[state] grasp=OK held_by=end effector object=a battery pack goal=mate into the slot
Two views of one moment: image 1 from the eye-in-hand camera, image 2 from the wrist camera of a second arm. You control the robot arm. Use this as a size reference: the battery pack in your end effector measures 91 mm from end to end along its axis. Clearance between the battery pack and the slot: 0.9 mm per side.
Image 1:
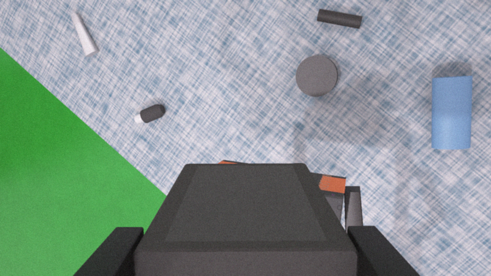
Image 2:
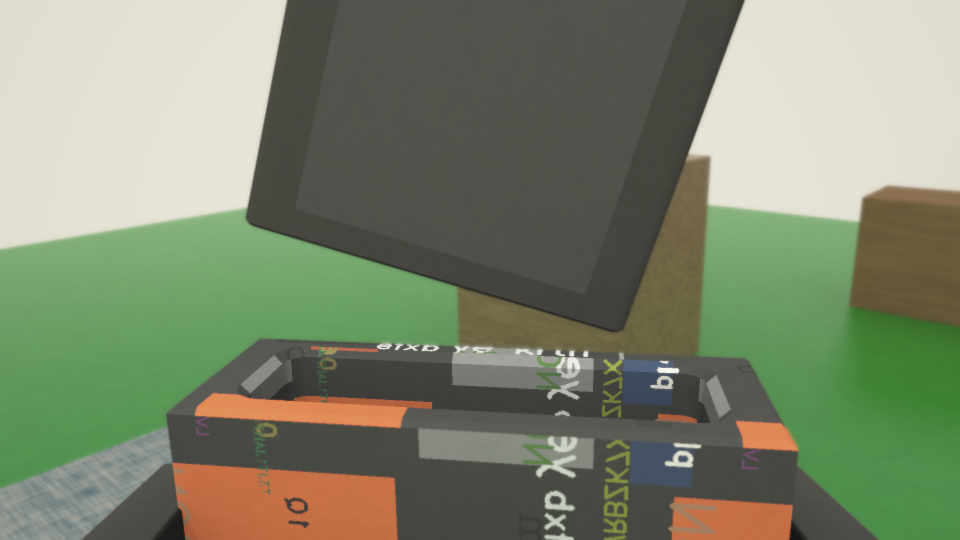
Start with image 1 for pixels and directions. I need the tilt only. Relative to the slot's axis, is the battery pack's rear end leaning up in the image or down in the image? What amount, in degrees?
down, 2°
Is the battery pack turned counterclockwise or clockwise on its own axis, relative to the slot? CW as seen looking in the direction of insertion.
counterclockwise
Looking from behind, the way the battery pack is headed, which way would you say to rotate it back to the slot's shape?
Clockwise.
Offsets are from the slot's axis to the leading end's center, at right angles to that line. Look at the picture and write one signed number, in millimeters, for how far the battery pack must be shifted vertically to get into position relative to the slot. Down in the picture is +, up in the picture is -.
+20.9 mm
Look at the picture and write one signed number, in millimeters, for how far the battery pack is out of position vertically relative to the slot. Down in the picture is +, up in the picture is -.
-20.9 mm
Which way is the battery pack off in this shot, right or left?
It's off to the left.
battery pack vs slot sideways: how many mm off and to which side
8.4 mm, left
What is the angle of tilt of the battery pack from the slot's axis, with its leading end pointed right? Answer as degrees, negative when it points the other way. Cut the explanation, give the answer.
-17
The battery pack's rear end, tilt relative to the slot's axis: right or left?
right
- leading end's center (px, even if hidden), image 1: (245, 178)
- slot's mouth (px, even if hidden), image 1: (265, 210)
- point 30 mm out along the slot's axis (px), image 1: (251, 231)
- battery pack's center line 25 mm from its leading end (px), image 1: (245, 194)
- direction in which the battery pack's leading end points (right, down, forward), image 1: [0.00, -0.20, 0.98]
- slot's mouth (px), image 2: (479, 379)
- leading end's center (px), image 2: (438, 266)
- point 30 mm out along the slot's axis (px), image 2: (477, 173)
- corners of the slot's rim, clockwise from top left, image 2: (239, 394), (289, 348), (703, 366), (724, 419)
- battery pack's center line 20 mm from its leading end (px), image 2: (470, 153)
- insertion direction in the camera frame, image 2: [0.01, 0.97, 0.25]
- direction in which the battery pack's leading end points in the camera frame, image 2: [-0.27, 0.92, 0.29]
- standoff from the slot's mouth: 11.5 mm
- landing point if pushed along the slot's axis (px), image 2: (440, 331)
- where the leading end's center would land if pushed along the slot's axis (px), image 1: (251, 172)
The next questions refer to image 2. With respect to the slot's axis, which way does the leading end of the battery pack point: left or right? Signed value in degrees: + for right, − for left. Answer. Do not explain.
-16
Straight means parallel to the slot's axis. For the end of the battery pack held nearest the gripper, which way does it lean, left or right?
right
